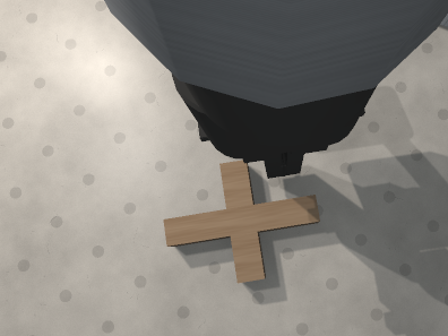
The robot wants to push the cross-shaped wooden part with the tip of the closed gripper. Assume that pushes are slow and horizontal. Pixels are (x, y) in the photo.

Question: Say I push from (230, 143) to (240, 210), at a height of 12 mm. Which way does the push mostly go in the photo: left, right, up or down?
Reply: down

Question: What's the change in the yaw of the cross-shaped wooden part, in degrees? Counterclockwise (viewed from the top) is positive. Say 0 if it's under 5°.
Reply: 0
